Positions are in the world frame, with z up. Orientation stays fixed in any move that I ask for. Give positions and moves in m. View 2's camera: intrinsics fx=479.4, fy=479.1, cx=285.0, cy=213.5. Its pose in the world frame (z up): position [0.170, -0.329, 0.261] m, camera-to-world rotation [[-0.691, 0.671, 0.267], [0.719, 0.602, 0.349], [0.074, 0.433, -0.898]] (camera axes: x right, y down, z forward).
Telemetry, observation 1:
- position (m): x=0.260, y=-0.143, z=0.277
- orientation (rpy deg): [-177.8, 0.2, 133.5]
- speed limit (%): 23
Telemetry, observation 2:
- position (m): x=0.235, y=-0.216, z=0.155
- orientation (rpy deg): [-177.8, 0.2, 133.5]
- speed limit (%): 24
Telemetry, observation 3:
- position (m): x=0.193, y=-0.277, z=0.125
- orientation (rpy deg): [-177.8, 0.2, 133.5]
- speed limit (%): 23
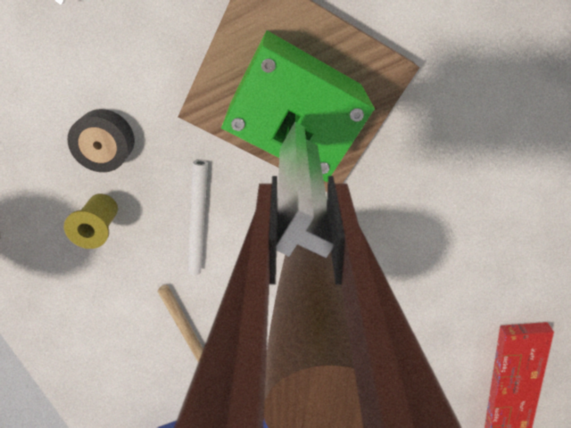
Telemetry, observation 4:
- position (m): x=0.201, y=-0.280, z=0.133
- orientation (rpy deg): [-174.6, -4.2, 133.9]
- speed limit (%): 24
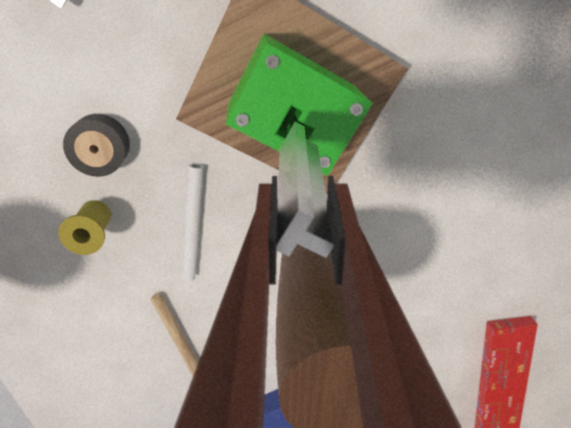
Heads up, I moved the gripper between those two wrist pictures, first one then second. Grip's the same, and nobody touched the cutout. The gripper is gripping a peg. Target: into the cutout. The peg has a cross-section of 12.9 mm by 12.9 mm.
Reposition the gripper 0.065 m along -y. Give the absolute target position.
x=0.201, y=-0.345, z=0.133
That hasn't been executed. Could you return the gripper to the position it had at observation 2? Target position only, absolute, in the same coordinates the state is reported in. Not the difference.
x=0.235, y=-0.216, z=0.155
